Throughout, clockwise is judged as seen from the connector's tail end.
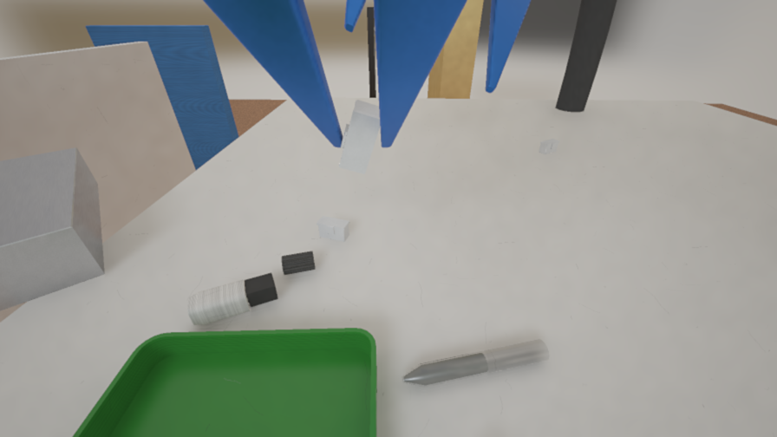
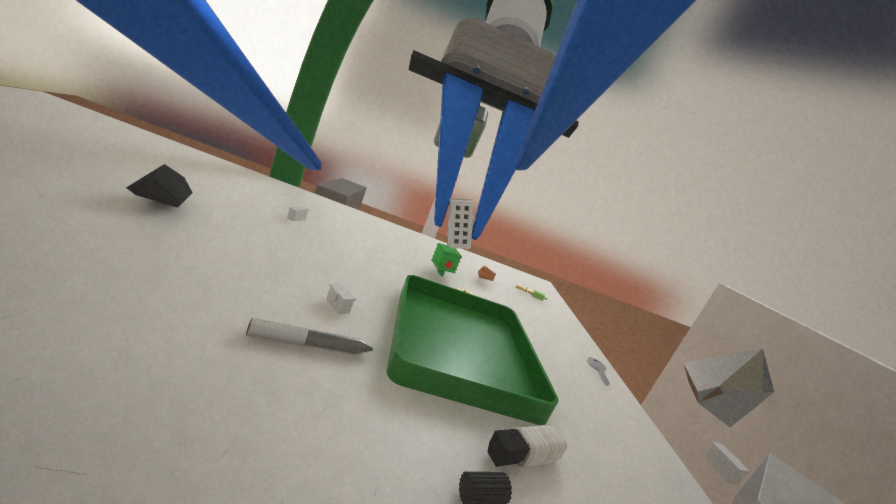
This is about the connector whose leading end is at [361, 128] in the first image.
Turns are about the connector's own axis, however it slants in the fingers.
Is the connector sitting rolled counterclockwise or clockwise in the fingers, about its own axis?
Clockwise
